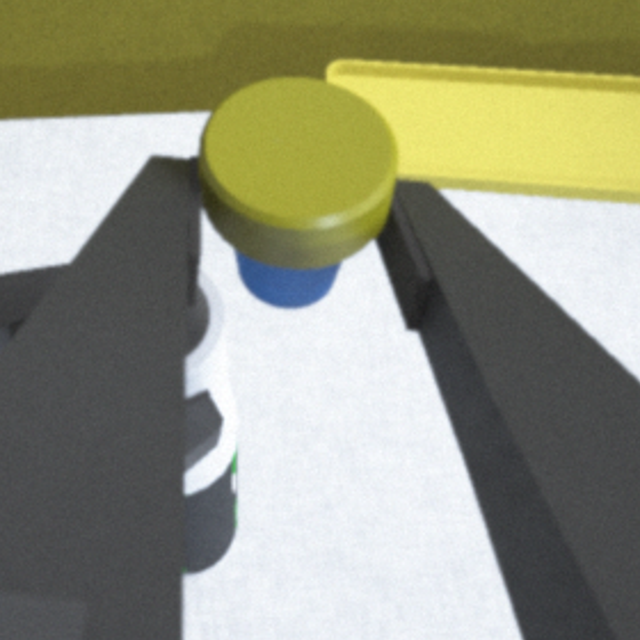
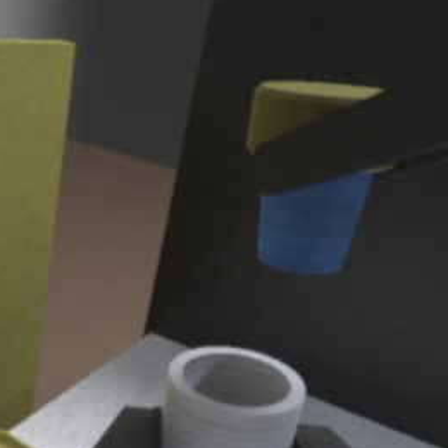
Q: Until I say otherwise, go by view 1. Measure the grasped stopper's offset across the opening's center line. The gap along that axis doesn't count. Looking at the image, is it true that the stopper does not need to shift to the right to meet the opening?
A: Yes

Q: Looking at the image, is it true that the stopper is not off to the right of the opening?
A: No

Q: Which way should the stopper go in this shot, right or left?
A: It should go left.

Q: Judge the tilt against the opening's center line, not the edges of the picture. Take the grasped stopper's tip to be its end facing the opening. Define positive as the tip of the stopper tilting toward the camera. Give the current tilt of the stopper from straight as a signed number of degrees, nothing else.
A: 2
